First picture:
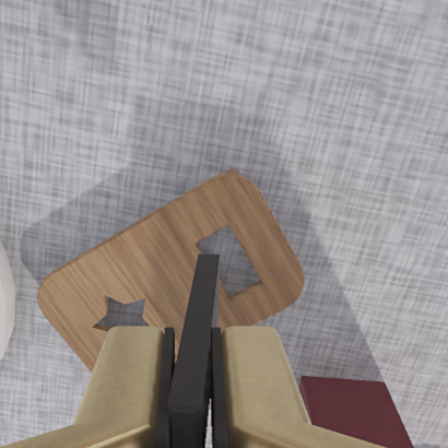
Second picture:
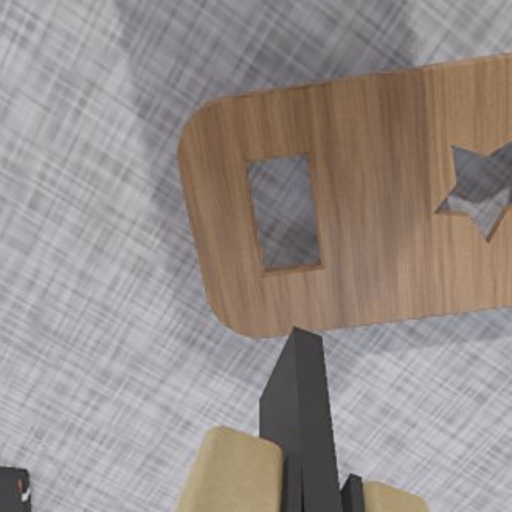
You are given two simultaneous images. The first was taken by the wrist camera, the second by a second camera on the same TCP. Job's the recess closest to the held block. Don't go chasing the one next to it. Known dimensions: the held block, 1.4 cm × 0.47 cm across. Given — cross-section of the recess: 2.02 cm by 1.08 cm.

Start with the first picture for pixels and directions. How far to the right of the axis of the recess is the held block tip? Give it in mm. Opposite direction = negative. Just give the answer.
-5.3
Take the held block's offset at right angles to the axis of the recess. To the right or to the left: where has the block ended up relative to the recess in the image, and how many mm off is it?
To the left, 5.3 mm
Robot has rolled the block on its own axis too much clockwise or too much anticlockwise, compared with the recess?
clockwise
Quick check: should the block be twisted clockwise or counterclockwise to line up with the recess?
counterclockwise
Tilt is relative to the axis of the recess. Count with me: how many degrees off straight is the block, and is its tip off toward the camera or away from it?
2 degrees, away from the camera.
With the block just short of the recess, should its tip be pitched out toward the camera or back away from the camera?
Out toward the camera
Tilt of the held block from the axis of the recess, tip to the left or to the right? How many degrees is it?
3° right
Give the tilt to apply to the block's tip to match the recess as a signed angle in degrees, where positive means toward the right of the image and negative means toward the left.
-3°
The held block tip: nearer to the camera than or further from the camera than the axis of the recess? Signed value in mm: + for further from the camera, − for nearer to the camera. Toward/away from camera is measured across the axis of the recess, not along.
-10.9
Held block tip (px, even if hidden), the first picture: (208, 282)
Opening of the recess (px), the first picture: (229, 264)
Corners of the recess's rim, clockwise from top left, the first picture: (194, 244), (228, 226), (263, 283), (230, 300)
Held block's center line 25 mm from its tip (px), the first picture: (200, 336)
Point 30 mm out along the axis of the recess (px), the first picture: (232, 315)
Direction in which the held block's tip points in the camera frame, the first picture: [0.08, -0.47, 0.88]
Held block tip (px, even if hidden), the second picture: (289, 366)
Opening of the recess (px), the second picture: (284, 217)
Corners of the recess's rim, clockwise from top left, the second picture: (244, 164), (306, 155), (321, 266), (264, 274)
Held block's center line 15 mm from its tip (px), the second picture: (292, 421)
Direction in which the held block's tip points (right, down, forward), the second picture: [-0.04, -0.61, 0.79]
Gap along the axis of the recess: 34.2 mm
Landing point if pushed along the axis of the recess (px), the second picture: (292, 280)
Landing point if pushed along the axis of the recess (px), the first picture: (209, 228)
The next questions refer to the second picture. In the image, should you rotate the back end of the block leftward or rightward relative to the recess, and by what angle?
Leftward, 2°
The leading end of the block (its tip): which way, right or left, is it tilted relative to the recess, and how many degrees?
Left, 2°
